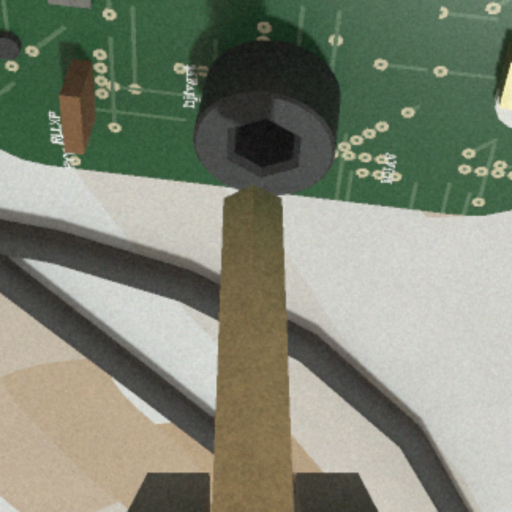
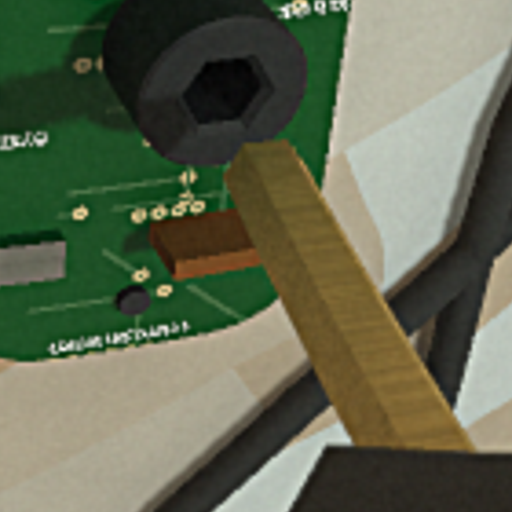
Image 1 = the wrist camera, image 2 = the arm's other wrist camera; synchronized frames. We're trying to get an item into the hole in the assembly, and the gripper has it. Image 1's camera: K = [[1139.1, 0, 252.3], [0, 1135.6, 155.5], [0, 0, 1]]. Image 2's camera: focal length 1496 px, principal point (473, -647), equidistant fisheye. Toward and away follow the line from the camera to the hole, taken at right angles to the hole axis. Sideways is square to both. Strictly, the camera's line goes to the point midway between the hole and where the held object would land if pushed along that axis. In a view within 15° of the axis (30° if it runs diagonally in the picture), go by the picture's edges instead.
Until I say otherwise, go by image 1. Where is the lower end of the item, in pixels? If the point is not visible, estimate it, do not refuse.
(252, 209)
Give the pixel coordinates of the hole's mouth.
(263, 148)
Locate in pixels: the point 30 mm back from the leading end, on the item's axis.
(252, 418)
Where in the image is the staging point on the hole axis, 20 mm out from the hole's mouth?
(241, 283)
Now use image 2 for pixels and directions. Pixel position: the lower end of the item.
(263, 170)
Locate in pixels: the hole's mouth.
(226, 96)
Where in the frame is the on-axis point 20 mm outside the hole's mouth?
(330, 230)
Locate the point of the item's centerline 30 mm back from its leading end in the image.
(381, 389)
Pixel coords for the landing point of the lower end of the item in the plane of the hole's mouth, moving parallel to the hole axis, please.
(210, 98)
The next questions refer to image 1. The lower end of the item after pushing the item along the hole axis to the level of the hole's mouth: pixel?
(264, 138)
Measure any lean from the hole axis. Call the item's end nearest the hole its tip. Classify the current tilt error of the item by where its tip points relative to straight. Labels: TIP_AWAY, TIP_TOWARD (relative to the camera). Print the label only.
TIP_AWAY
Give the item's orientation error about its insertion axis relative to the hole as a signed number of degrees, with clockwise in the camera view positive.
-4°
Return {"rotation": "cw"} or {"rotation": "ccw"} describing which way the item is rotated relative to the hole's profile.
{"rotation": "ccw"}
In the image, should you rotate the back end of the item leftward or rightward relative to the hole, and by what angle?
Leftward, 5°
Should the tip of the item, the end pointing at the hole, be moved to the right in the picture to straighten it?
Yes
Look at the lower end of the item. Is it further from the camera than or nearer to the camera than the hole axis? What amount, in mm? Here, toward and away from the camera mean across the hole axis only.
Nearer, 2 mm
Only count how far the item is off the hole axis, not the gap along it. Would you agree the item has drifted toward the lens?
Yes
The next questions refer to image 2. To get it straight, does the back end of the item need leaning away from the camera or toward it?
Away from the camera
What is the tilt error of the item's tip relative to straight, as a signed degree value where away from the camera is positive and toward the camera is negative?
+11°
